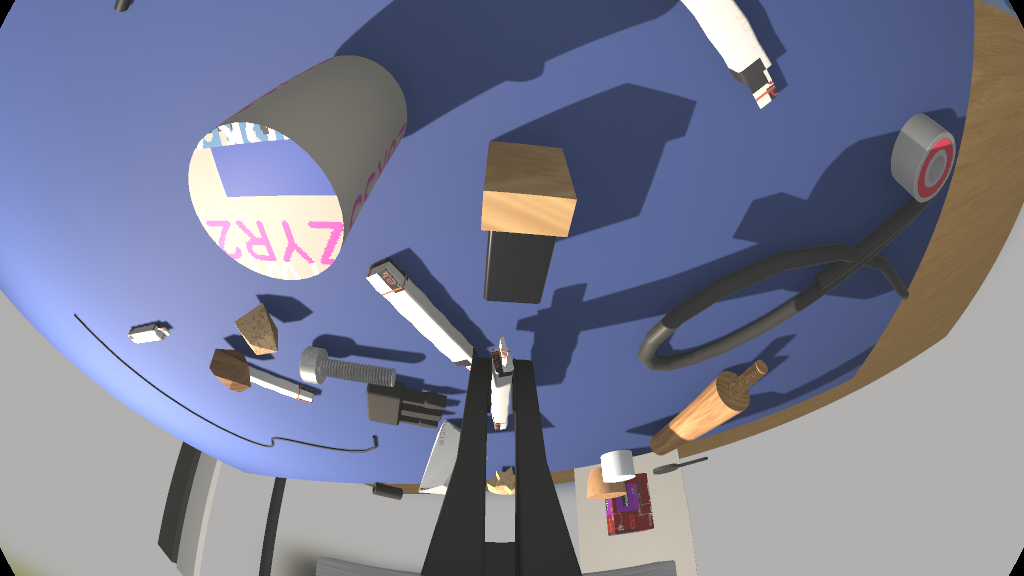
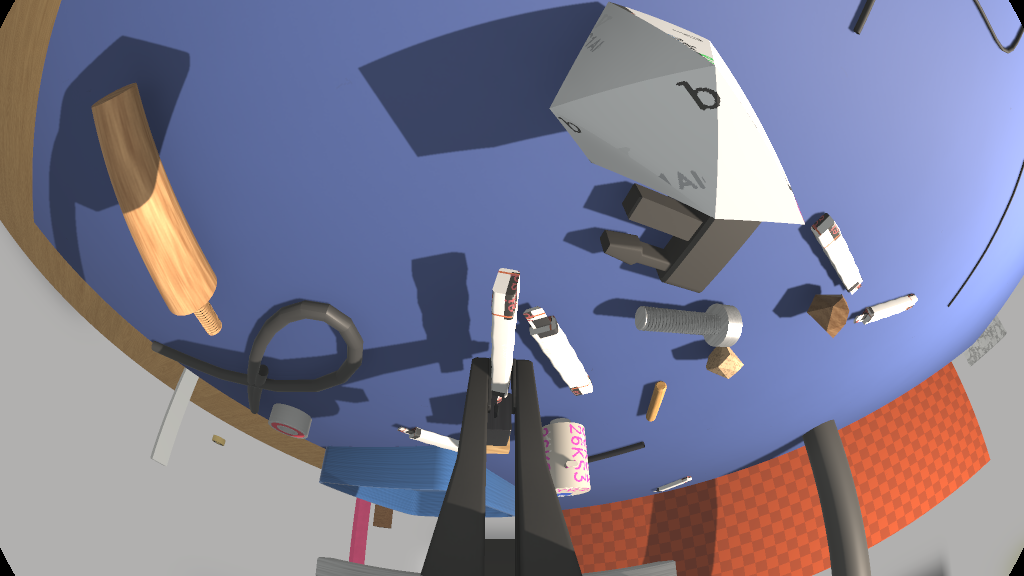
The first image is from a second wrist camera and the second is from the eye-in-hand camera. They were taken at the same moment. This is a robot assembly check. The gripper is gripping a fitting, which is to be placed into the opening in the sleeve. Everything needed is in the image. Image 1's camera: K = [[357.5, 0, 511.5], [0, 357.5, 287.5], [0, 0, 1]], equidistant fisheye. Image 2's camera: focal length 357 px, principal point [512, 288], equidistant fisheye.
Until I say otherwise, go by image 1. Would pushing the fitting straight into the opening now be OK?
No. Swing the fitting's back end 3.2 deg to the left, pivoting on its tip. Turn it 11.8 deg anticlockwise, as seen from its back end. Shift the fitting 4 mm away from the viewer. Then push it straight in.
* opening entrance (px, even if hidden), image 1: [511, 275]
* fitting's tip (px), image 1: [503, 343]
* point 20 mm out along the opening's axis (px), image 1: [504, 323]
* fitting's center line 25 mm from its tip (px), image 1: [501, 383]
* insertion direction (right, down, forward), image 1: [0.11, -0.68, -0.73]
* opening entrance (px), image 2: [496, 410]
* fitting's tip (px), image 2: [500, 396]
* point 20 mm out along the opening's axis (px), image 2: [499, 390]
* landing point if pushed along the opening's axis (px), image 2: [496, 419]
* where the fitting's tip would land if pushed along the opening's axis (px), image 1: [511, 288]
